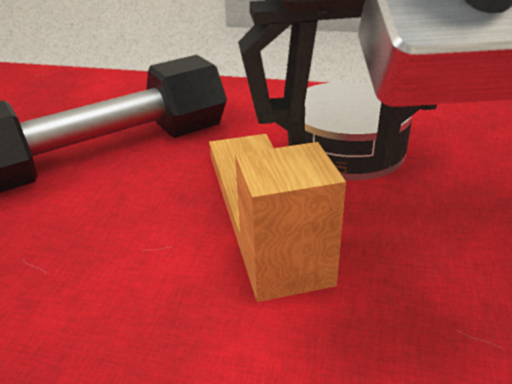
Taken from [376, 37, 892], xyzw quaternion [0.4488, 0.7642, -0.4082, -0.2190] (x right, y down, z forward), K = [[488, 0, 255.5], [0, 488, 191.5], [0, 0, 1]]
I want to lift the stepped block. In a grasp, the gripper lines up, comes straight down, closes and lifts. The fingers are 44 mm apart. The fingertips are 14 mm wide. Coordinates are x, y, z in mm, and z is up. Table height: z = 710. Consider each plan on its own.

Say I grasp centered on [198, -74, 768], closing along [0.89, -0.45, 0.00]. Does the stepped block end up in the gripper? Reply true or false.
false

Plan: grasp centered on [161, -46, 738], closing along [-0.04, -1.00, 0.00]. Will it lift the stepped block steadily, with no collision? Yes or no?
No

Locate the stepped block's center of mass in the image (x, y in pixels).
[273, 205]
